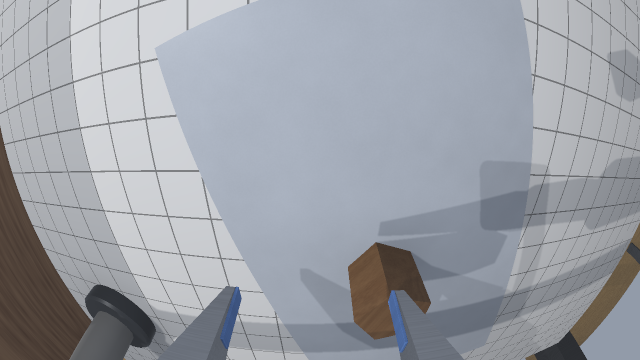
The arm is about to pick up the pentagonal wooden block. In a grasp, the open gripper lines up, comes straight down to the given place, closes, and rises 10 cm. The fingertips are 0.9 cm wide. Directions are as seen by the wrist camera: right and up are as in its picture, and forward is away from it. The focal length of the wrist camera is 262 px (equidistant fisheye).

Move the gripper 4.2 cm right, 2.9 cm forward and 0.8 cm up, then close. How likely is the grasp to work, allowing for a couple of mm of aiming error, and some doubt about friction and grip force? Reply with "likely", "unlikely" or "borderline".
borderline

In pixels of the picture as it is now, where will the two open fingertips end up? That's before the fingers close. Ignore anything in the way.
(325, 261) and (442, 257)
